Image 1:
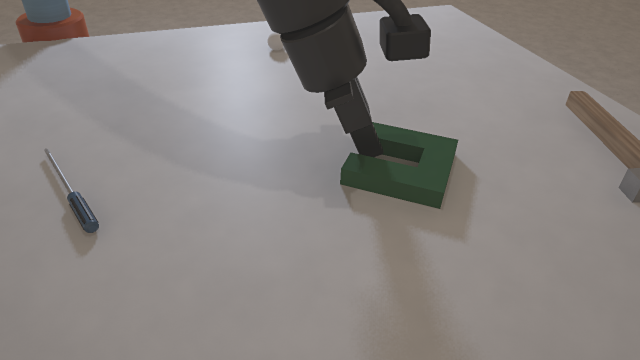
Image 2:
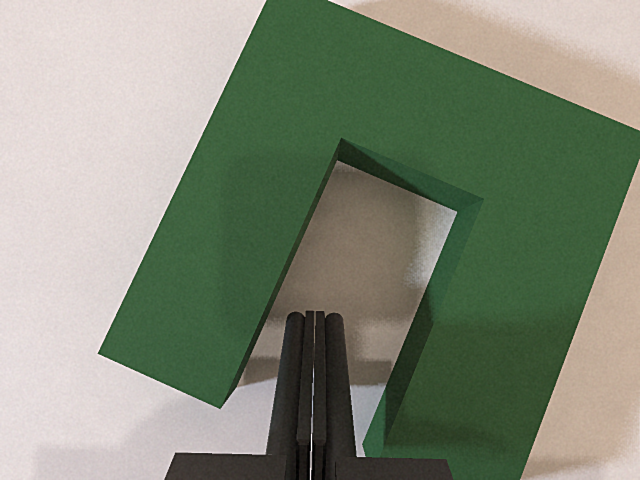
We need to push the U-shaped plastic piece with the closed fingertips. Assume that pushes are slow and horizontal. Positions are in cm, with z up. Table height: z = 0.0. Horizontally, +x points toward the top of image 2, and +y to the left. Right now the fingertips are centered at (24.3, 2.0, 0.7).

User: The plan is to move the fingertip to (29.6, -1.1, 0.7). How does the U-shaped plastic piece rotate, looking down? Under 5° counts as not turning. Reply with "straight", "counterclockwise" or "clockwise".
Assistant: straight
